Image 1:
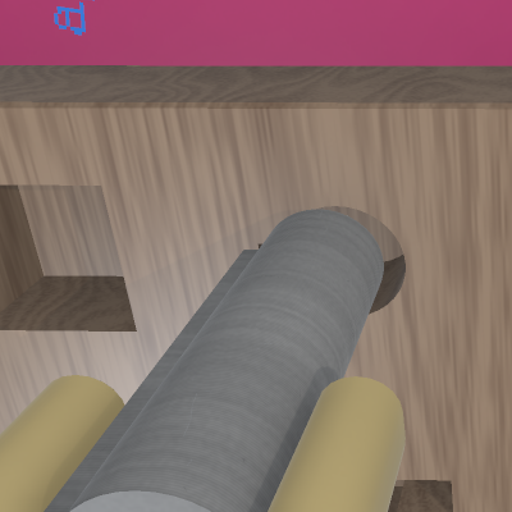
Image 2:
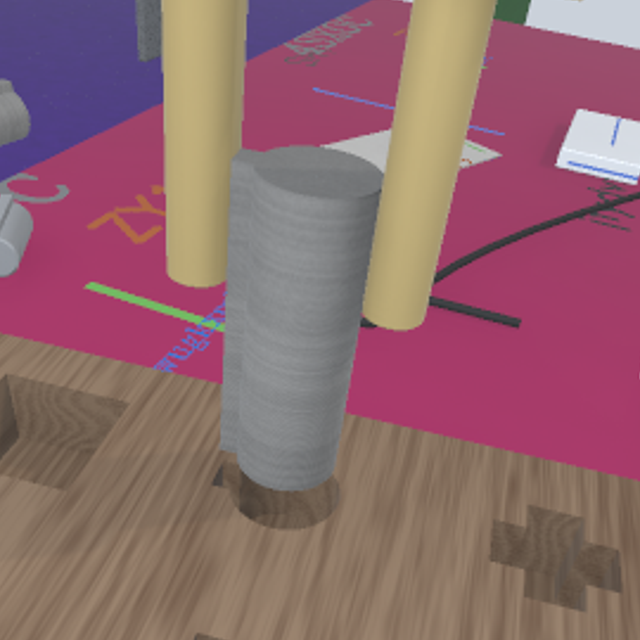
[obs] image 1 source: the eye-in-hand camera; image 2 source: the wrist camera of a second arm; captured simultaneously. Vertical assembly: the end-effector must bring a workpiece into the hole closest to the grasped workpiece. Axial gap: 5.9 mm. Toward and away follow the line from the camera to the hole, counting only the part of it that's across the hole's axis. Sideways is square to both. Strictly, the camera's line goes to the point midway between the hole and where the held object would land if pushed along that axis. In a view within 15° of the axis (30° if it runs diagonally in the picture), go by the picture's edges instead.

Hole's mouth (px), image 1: (342, 263)
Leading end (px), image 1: (324, 262)
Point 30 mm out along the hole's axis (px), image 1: (288, 367)
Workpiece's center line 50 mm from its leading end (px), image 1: (203, 484)
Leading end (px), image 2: (286, 456)
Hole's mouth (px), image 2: (285, 489)
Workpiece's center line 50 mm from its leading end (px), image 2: (312, 235)
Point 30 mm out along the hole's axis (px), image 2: (297, 374)
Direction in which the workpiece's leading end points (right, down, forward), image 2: [-0.12, 0.74, 0.66]
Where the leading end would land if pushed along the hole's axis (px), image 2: (284, 476)
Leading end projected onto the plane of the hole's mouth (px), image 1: (333, 246)
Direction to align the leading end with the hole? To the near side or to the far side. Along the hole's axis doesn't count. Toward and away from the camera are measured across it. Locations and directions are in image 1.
Far side
